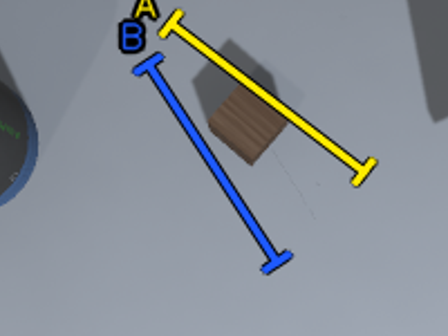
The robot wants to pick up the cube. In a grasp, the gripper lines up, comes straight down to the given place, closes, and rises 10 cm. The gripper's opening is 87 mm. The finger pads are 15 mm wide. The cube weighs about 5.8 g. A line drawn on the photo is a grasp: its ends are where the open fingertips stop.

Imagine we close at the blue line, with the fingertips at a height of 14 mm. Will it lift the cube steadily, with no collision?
No
